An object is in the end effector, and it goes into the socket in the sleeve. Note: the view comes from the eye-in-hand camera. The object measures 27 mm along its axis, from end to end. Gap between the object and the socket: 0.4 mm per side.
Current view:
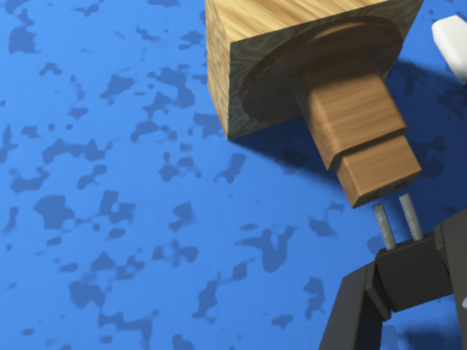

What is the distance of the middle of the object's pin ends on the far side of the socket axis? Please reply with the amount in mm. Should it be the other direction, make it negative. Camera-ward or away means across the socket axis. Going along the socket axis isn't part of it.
-2.1

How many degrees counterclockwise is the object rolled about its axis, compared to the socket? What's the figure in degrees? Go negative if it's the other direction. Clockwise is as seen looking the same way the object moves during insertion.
+30

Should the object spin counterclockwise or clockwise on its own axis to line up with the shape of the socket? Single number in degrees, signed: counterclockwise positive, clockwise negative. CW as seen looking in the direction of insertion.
-30

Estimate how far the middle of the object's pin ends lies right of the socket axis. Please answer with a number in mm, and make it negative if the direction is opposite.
-0.5

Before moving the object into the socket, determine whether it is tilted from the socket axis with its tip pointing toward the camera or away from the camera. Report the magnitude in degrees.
15° toward

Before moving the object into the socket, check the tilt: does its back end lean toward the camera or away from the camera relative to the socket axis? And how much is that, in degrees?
15° away

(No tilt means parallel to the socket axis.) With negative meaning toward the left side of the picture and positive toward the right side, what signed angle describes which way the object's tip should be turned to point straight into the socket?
-7°

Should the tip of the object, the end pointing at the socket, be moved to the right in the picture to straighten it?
No

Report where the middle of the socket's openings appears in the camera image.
[387, 190]

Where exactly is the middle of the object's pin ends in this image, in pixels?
[390, 200]

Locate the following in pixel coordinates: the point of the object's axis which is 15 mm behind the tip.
[409, 253]

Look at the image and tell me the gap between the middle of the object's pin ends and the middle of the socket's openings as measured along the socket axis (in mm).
3.1

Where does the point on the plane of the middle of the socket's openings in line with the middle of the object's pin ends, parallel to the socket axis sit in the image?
[385, 189]

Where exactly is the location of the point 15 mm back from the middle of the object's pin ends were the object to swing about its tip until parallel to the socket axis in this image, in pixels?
[415, 251]

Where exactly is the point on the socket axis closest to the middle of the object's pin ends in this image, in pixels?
[392, 200]
